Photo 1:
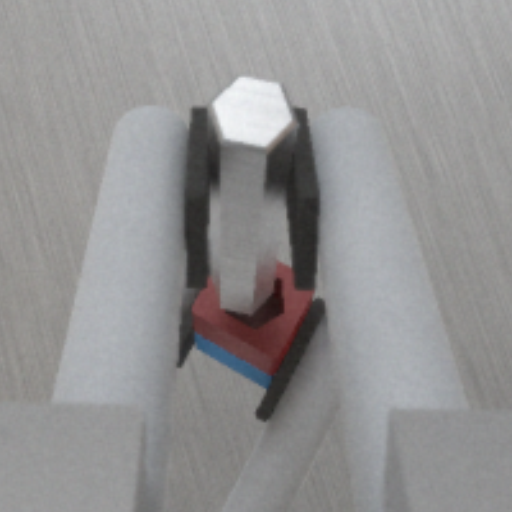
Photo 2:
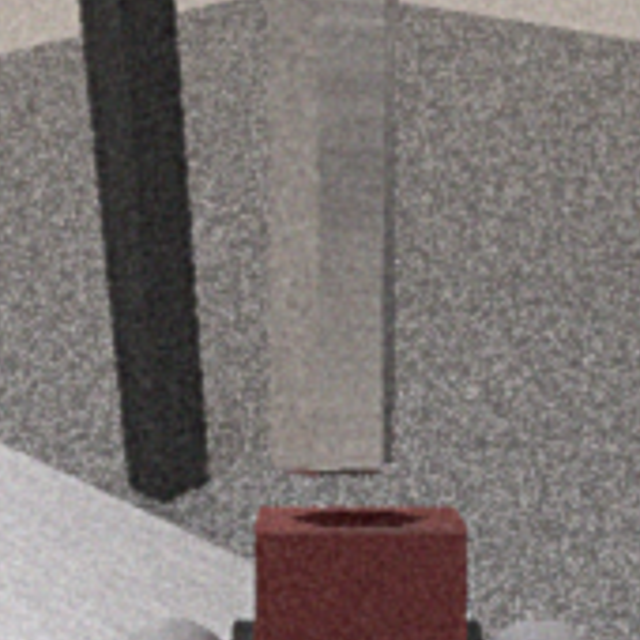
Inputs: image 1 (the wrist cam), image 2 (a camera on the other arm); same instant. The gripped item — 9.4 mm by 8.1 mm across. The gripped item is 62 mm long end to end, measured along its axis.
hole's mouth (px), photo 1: x=254, y=296
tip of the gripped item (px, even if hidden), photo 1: x=242, y=286
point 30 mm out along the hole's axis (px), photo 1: x=260, y=232
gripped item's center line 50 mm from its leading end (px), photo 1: x=249, y=157
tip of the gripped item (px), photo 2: x=332, y=470
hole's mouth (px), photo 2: x=359, y=518
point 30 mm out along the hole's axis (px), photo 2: x=361, y=91
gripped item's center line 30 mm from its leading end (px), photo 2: x=333, y=37
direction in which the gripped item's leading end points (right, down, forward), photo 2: [0.00, 0.98, 0.19]
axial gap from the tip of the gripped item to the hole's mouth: 3.6 mm
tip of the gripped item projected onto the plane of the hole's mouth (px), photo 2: x=332, y=519
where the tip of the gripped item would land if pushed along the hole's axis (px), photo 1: x=241, y=293
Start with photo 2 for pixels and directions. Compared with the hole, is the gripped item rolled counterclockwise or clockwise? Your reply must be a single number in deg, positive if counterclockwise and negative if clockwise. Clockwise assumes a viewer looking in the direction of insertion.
16.5
